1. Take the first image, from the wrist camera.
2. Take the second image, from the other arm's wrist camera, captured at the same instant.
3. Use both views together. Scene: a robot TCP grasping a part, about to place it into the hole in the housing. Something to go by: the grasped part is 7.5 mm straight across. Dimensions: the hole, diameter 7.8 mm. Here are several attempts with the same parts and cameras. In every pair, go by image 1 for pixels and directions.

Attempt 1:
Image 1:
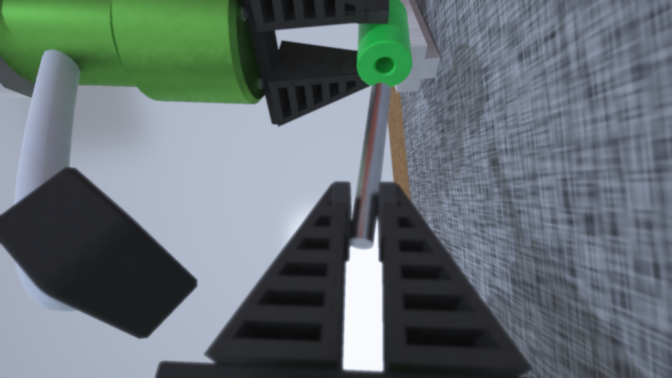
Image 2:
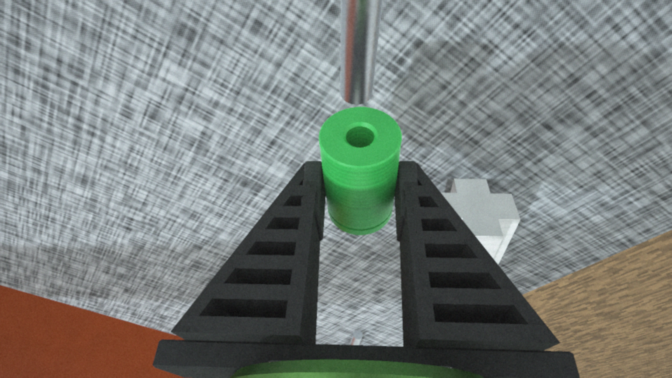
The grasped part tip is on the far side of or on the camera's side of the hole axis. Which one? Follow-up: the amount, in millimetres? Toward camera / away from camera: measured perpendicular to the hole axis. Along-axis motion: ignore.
camera's side, 1.0 mm
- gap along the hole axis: 16.1 mm

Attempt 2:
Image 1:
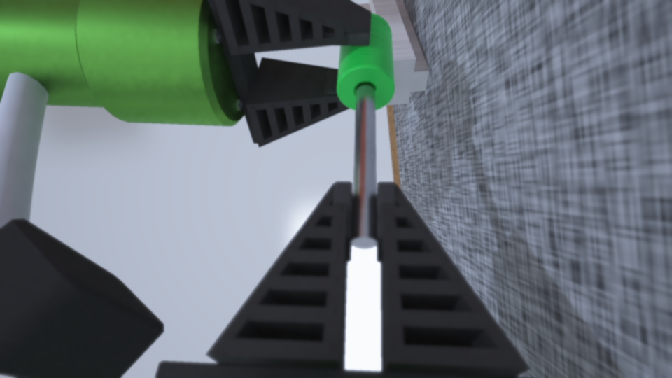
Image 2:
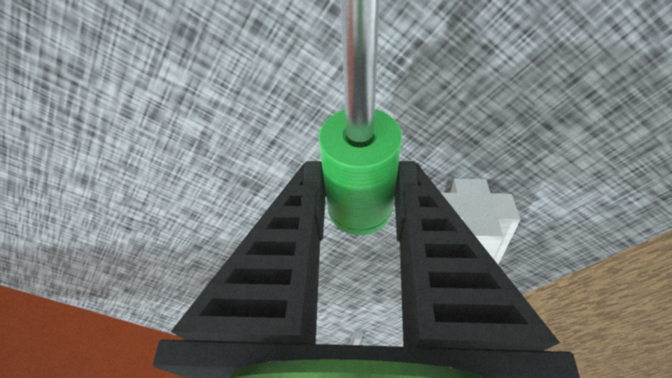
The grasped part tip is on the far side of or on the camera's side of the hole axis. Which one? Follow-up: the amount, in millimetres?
0.0 mm
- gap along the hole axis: 1.2 mm

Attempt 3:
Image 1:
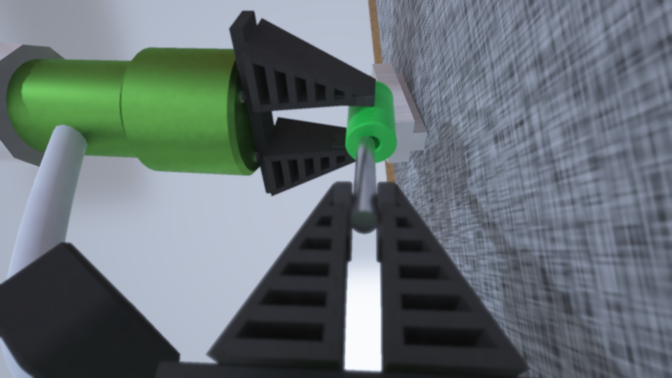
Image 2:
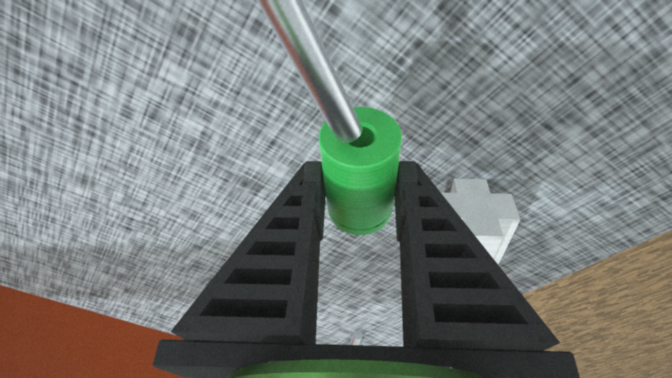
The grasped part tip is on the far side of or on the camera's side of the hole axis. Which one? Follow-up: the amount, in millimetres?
camera's side, 2.9 mm
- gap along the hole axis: 3.5 mm

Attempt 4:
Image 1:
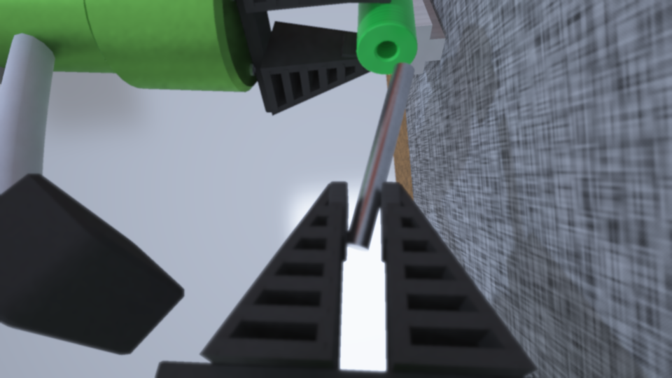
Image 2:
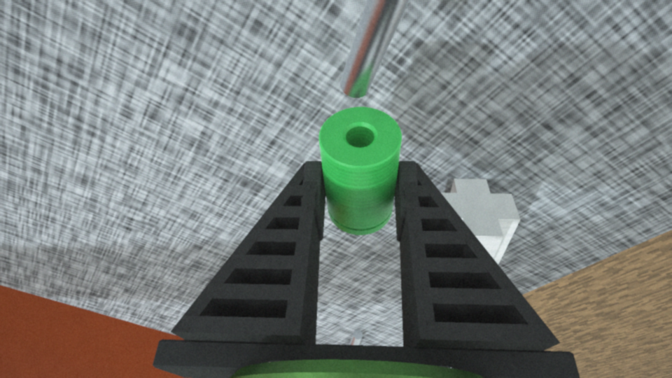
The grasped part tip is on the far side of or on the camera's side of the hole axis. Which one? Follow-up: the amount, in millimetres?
camera's side, 0.7 mm
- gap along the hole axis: 12.0 mm

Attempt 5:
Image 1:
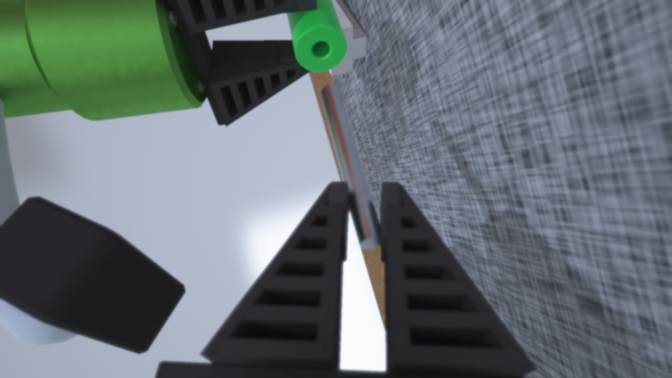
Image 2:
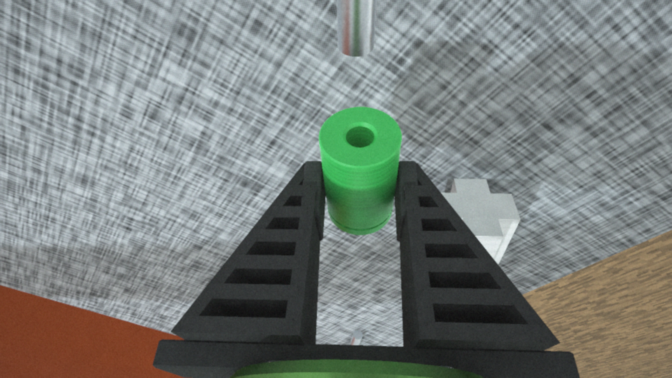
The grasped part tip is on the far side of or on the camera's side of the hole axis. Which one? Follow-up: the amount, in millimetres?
camera's side, 1.0 mm
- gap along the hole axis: 28.0 mm
